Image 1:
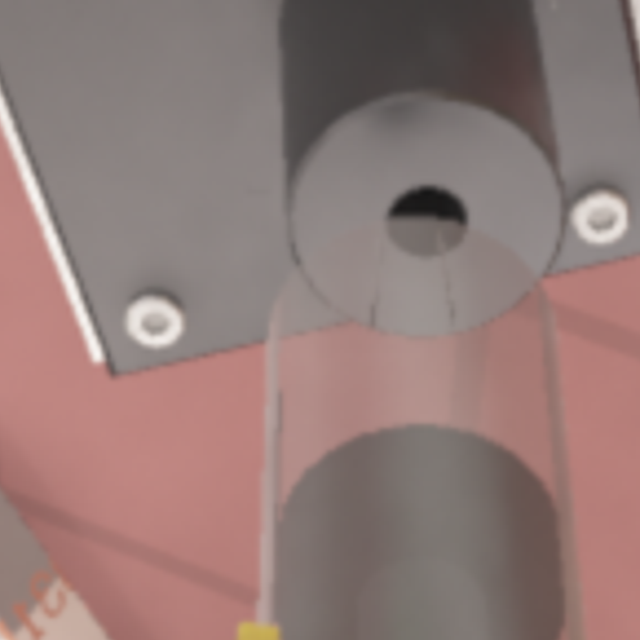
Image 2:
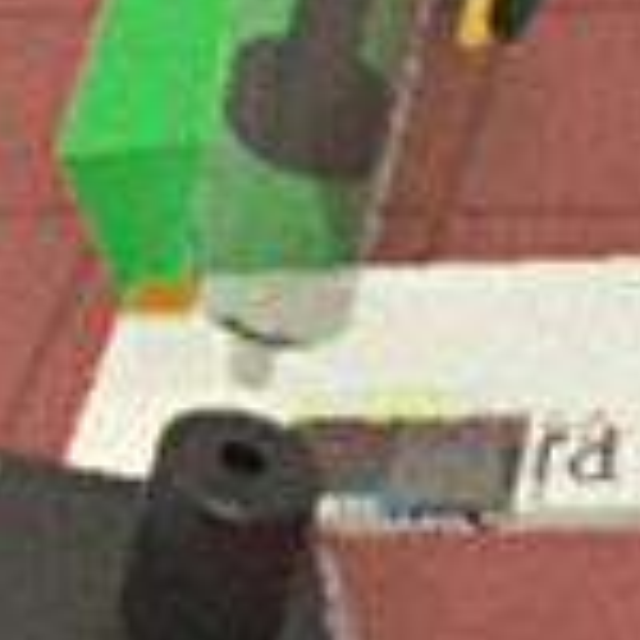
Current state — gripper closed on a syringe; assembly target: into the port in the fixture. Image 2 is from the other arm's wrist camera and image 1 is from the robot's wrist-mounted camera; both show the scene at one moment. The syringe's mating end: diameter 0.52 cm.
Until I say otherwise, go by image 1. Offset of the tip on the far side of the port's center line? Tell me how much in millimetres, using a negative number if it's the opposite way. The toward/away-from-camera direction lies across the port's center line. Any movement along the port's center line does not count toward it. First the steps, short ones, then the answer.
Image 1: tip at (410, 246), port at (427, 222)
Image 2: tip at (249, 381), port at (243, 459)
Let g be the gap along the axis, d the offset away from image 1's camera, and s the offset to the right in image 1
s ≈ -1.3 mm
In image 1 it looks 1.4 mm out along the axis: 0.53 g + 0.85 d + 0.01 s = 1.4
In image 2 it looks 8.3 mm out along the axis: 0.79 g - 0.62 d + 0.04 s = 8.3
Solving: g = 8.0 mm, d = -3.3 mm
=> -3.3
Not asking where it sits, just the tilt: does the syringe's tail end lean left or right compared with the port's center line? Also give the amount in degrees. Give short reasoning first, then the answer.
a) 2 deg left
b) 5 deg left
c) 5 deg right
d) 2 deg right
Tip at (410, 246)
30 mm back along its center line: (419, 532)
If it were straight, that would be at (438, 539)
The difference has a component of 18.1 px left
At about 17.71 px/mm, that's 18.1 / 17.71 = 1.0 mm
Its tail end leans asin(1.0 / 30) = 2° that way, so its tip points right
=> a
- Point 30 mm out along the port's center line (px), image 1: (456, 498)
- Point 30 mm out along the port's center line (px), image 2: (304, 236)
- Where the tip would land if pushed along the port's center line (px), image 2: (234, 437)
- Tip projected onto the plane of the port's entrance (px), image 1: (403, 179)
